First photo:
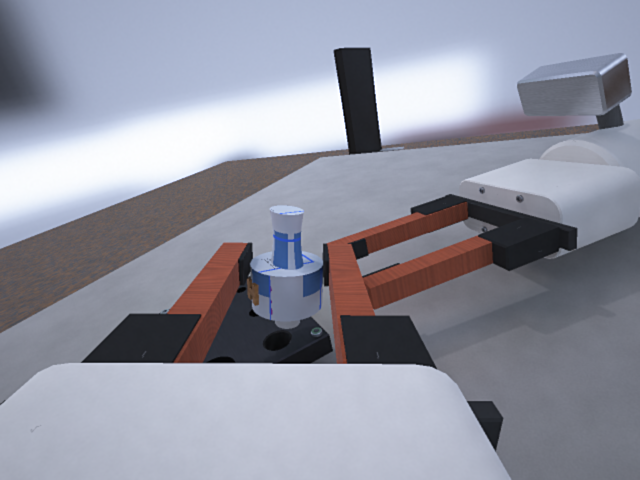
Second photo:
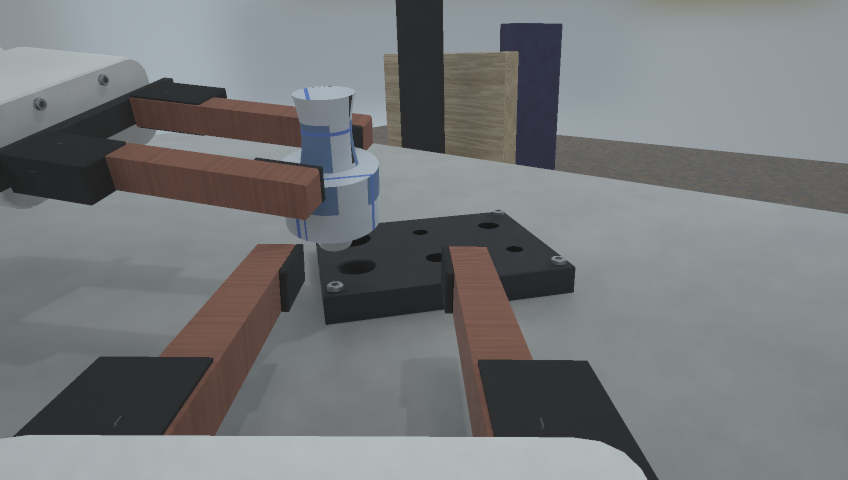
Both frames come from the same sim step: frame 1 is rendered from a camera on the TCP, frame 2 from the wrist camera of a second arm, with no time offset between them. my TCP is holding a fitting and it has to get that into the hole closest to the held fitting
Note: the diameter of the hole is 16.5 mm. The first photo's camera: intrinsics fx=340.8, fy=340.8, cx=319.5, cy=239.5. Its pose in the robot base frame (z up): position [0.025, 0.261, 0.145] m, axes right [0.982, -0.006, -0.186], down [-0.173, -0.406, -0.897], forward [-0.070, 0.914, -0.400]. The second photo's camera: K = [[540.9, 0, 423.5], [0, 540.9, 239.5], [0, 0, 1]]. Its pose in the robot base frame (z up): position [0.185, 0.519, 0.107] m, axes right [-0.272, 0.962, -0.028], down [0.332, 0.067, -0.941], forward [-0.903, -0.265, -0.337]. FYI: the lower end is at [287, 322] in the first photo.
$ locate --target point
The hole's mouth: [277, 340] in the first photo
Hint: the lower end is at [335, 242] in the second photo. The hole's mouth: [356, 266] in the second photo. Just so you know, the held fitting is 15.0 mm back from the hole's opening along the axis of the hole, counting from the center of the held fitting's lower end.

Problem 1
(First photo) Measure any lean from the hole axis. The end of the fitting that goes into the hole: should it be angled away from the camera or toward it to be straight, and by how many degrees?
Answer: Away from the camera, 3°

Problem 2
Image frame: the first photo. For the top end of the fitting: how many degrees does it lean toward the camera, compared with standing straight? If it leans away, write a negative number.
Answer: -3°

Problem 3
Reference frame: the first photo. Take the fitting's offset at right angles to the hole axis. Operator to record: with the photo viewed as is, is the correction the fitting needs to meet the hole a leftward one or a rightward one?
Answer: Leftward

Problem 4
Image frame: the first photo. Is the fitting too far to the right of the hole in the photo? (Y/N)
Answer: Y

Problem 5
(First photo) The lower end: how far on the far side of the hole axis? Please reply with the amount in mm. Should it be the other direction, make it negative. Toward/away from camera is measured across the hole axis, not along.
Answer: -7

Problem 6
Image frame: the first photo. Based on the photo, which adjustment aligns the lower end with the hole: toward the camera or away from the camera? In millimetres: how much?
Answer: 7 mm away

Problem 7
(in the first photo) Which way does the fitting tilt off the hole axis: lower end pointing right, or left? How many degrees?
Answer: 13° left

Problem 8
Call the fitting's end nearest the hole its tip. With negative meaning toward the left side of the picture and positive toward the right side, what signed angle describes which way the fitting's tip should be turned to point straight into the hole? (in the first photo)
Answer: +13°

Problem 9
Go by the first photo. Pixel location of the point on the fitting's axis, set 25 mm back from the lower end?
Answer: [287, 282]

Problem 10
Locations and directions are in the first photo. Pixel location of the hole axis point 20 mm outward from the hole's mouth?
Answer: [269, 313]

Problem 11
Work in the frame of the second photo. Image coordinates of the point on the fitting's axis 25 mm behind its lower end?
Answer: [331, 191]

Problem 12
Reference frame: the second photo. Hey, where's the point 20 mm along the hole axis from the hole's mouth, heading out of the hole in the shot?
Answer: [353, 224]

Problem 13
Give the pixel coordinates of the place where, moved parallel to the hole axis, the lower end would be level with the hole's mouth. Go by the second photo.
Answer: [338, 274]

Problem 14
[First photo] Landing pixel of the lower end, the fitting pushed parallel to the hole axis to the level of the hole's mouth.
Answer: [293, 342]
